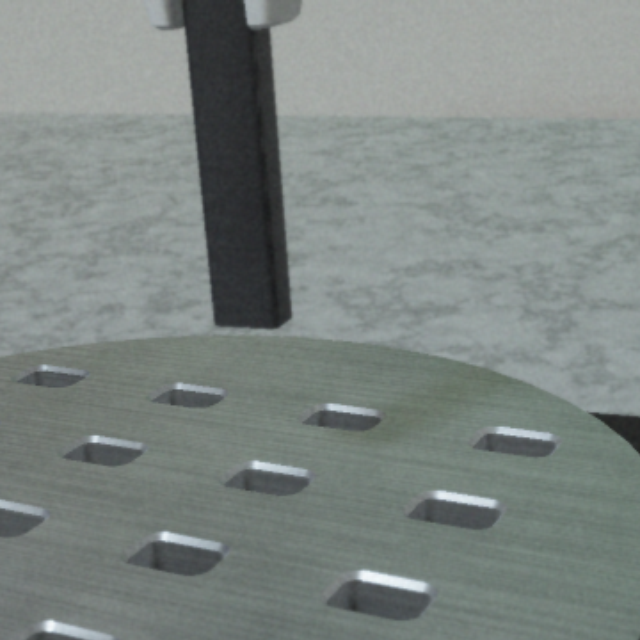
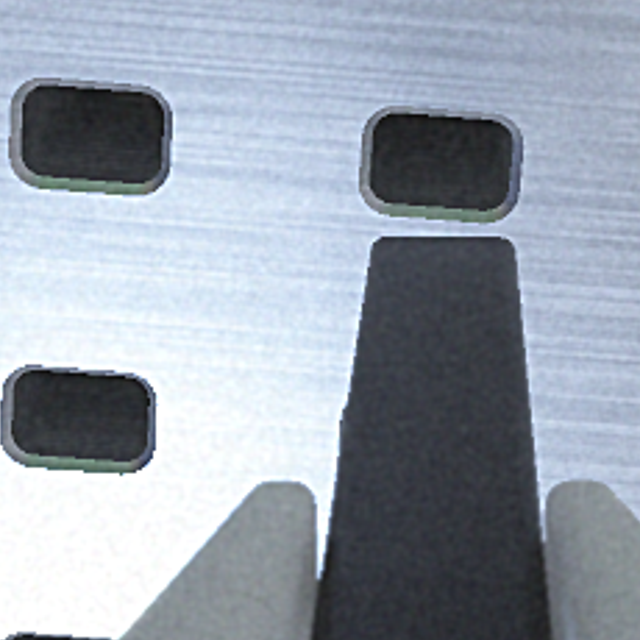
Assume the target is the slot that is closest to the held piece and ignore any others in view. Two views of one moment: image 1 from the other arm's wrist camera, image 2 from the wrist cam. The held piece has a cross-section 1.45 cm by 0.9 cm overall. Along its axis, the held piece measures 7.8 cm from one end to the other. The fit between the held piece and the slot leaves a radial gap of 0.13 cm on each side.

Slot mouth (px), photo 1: (267, 478)
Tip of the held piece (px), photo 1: (253, 321)
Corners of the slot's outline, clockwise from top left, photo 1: (218, 482), (245, 462), (315, 473), (290, 495)
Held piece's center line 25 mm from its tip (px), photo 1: (242, 198)
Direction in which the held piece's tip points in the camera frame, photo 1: [0.07, 0.93, 0.37]
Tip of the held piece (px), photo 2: (443, 278)
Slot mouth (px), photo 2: (441, 164)
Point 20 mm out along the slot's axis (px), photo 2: (442, 218)
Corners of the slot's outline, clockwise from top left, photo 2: (373, 113), (516, 124), (507, 216), (366, 205)
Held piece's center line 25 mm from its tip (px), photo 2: (440, 382)
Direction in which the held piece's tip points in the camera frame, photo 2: [0.02, -0.21, 0.98]
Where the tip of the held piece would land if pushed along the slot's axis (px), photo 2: (439, 174)
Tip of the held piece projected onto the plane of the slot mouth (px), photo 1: (264, 480)

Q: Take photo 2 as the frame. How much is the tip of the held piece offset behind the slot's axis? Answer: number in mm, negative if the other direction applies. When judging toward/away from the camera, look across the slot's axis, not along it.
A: 1.2

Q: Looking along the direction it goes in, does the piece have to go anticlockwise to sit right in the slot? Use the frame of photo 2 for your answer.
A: No

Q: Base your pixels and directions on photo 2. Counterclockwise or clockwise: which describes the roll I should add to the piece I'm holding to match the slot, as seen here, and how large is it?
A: Clockwise, 5°.
